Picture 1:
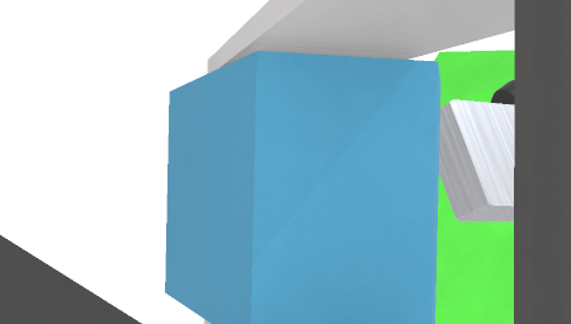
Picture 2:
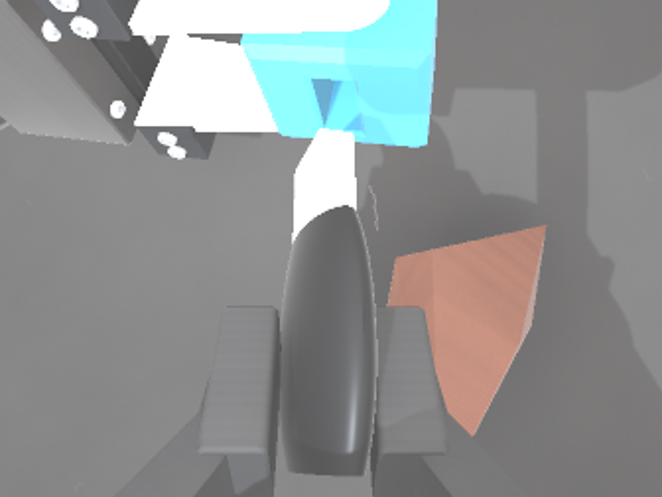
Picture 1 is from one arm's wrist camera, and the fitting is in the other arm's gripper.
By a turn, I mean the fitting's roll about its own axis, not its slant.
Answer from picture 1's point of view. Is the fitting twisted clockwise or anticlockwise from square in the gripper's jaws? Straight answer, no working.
anticlockwise
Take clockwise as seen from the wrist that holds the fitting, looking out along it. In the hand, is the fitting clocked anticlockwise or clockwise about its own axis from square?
clockwise
